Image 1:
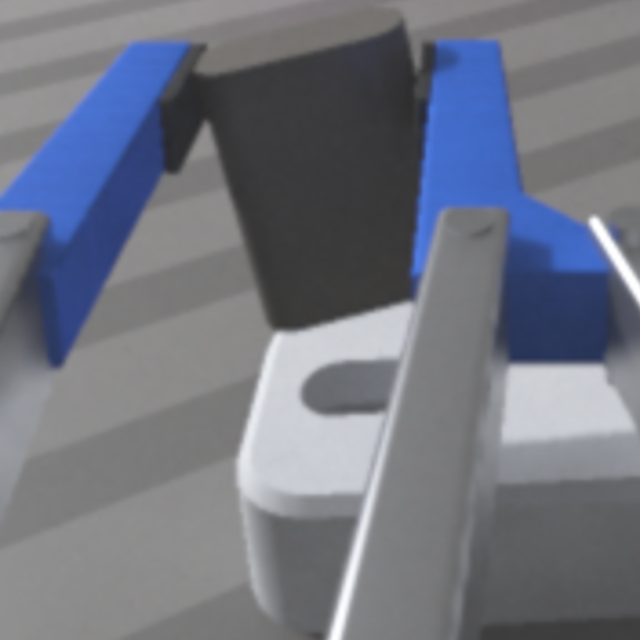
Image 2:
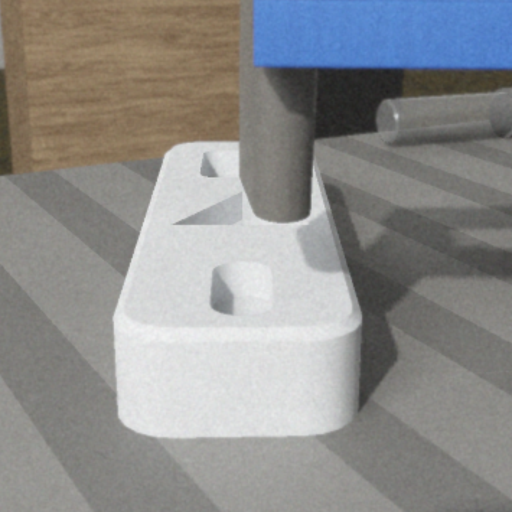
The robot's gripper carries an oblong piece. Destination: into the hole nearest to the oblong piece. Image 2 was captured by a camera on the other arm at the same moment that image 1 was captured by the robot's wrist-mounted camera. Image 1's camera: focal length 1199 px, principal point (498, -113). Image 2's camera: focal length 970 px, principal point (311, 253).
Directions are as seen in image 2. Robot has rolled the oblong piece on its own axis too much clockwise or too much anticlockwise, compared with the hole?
anticlockwise
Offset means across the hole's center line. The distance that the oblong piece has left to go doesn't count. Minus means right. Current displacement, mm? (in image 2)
-5.9 mm
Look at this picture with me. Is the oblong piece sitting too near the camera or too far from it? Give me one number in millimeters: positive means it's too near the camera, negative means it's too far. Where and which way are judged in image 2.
+2.6 mm
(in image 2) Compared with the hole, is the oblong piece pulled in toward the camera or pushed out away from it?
Pulled in
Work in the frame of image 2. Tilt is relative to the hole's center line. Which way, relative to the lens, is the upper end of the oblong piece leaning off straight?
Toward the lens
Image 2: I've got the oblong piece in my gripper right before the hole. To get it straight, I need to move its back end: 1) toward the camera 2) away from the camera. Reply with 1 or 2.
2
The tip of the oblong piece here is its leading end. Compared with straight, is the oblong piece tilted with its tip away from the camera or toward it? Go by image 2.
It's tilted with its tip away from the camera.
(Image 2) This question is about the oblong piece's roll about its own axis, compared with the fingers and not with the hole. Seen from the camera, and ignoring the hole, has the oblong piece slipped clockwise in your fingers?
No
